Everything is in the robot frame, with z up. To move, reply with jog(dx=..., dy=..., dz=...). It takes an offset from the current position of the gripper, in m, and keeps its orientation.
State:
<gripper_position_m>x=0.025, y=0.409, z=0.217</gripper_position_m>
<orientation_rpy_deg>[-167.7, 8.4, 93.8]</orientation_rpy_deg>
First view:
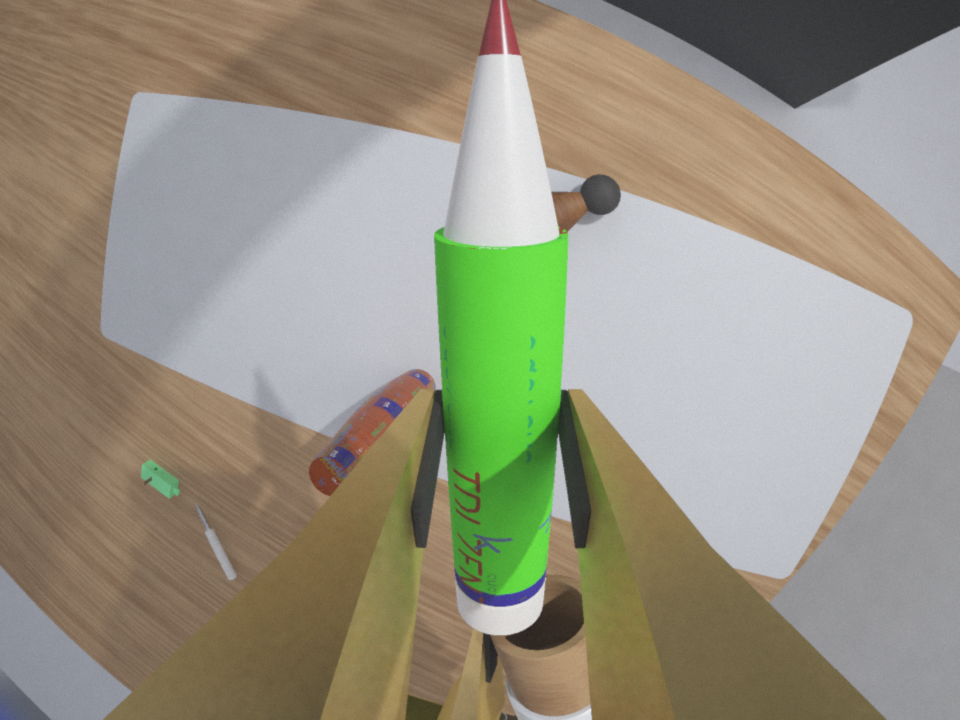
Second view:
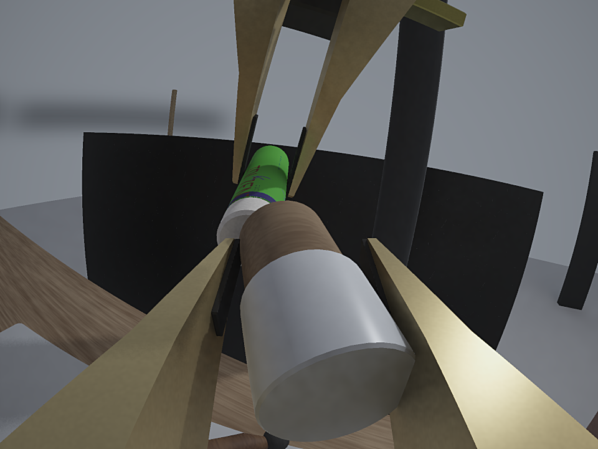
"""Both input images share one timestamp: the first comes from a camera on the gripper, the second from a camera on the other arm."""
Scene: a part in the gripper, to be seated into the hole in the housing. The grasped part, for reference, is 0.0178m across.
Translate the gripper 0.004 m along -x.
jog(dx=-0.004, dy=0.000, dz=0.000)
